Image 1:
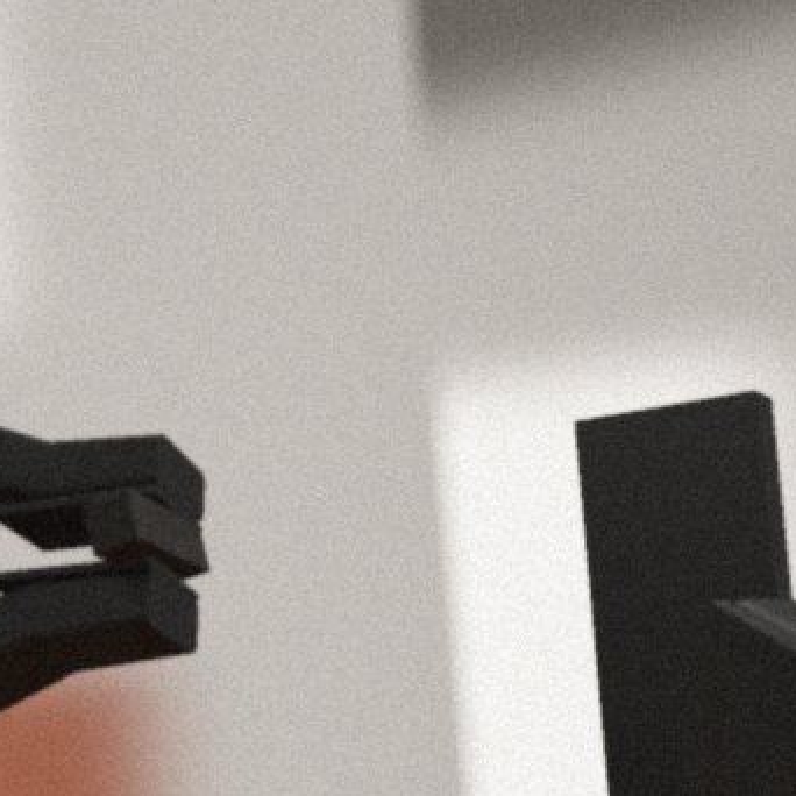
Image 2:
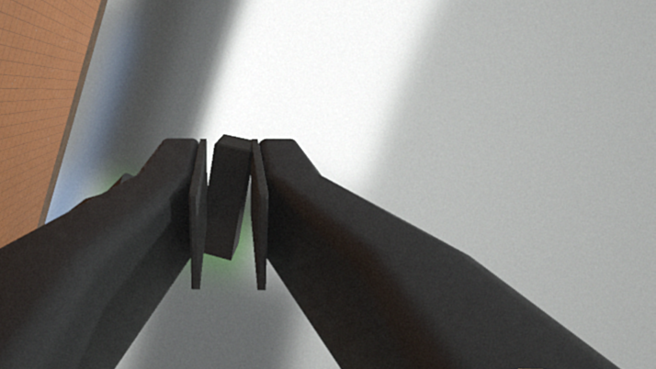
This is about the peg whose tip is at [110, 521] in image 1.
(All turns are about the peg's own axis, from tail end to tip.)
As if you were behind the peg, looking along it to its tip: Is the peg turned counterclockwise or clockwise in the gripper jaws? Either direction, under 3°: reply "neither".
Clockwise
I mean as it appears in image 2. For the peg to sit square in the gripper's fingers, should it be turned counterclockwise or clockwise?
Counterclockwise
